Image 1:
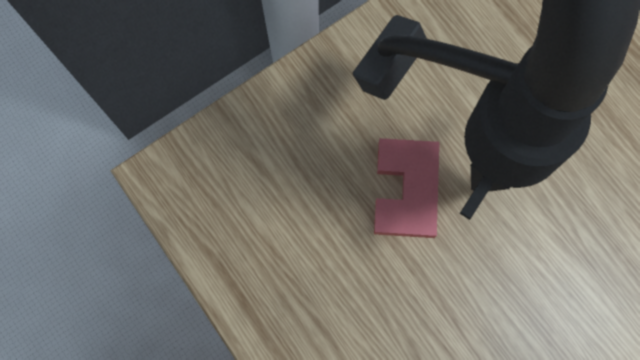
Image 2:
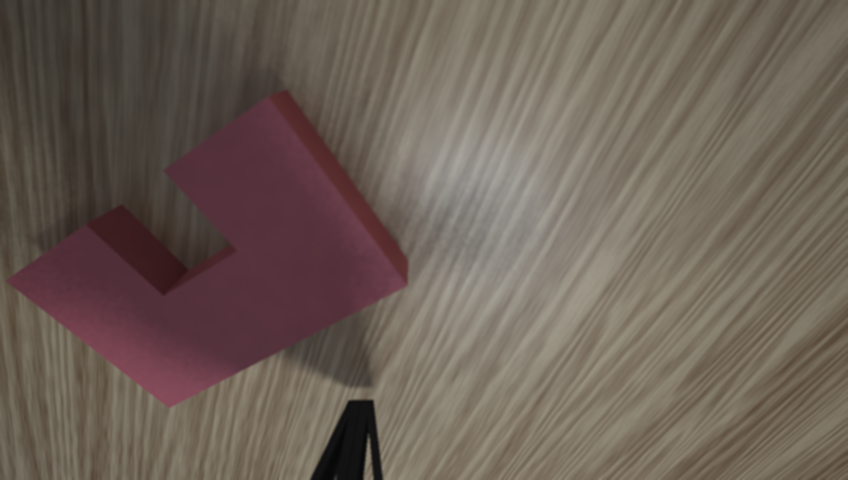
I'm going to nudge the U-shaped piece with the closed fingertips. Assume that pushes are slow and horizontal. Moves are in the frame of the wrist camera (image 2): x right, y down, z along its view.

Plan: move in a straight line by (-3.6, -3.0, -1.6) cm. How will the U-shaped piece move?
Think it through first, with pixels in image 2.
The push goes from (361, 406) to (216, 317).
In image 2, it goes mostly left.
The center of mass is at (225, 276).
The push's line passes below the center of mass.
Pushing left, below the center of mass, turns it clockwise.
Answer: It slides, and turns clockwise by about 20° (seen from above).
